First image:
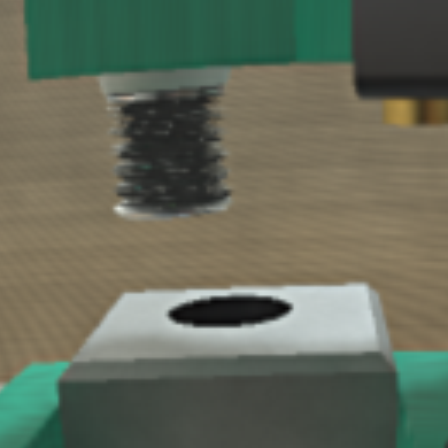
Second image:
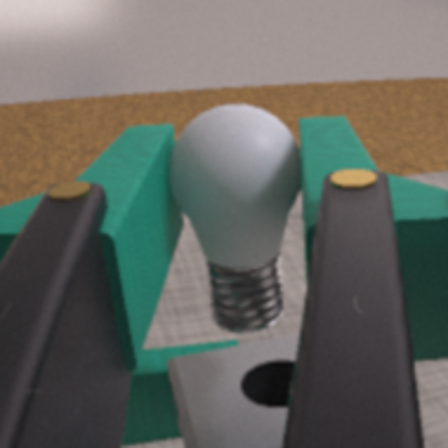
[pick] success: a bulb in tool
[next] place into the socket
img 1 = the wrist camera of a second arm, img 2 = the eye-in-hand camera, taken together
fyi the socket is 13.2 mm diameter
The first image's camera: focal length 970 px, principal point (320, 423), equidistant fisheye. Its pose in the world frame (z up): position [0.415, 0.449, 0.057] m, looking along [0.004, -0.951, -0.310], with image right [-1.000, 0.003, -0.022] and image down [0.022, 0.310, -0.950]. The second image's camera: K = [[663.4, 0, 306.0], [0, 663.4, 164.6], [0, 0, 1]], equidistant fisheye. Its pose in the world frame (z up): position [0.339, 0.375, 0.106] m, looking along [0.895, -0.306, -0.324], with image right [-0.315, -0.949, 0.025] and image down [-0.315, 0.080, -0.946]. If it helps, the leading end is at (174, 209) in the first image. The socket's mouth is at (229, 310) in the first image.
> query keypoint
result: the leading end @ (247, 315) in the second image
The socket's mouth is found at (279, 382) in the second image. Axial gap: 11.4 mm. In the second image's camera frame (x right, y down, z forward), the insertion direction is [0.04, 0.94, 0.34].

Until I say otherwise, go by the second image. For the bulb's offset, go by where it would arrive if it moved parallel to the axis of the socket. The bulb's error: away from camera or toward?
Away from the camera.
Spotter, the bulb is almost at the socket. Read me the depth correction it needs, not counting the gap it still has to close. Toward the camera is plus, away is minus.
+4 mm
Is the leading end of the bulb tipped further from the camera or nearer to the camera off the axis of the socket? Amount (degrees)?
1° nearer
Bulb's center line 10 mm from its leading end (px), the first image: (166, 108)
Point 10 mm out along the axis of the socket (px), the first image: (224, 215)
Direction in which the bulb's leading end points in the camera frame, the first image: [0.04, 0.93, 0.36]
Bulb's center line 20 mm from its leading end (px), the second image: (238, 201)
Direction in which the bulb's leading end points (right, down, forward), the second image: [0.04, 0.95, 0.32]
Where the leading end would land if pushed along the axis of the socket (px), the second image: (253, 371)
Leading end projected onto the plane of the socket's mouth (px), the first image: (181, 320)
